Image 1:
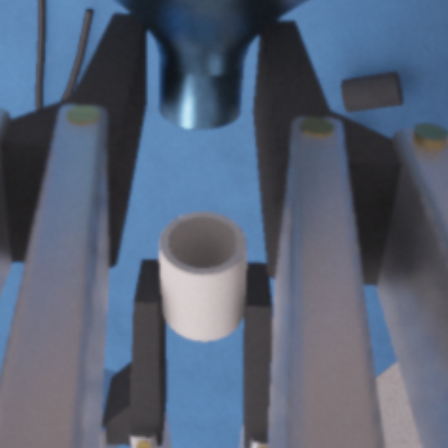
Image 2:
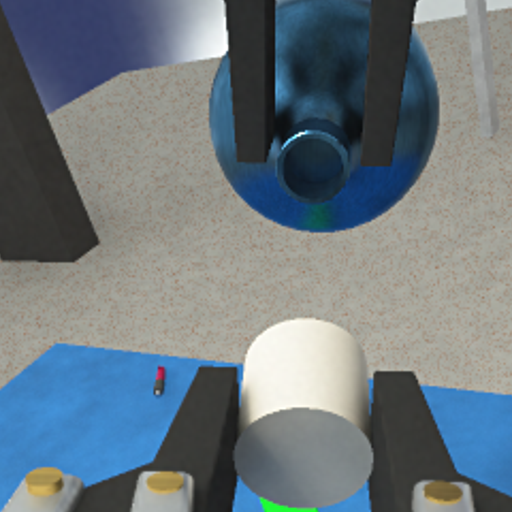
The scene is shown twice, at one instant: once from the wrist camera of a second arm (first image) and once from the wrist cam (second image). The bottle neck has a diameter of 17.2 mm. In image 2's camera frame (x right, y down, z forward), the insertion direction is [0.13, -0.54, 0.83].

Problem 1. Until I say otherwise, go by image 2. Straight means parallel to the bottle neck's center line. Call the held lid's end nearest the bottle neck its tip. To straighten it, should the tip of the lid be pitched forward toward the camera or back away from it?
The tip should be pitched back away from the camera.
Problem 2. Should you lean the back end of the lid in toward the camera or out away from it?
toward
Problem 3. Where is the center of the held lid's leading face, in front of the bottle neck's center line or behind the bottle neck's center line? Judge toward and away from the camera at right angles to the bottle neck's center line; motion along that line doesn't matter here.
behind
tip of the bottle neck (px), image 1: [199, 109]
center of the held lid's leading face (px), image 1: [202, 241]
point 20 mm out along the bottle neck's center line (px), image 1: [195, 189]
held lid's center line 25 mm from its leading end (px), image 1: [203, 304]
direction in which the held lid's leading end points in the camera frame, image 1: [-0.04, -0.85, -0.52]
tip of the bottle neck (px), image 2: [312, 169]
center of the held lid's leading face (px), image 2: [305, 368]
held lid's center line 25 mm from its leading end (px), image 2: [303, 459]
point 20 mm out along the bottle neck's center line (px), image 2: [307, 198]
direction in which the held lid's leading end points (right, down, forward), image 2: [0.08, -0.64, 0.76]
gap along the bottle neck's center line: 52.1 mm
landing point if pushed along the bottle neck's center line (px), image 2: [319, 260]
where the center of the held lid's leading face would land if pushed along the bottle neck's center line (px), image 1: [212, 64]
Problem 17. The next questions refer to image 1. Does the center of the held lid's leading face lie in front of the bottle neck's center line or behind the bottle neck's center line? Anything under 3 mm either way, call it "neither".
behind
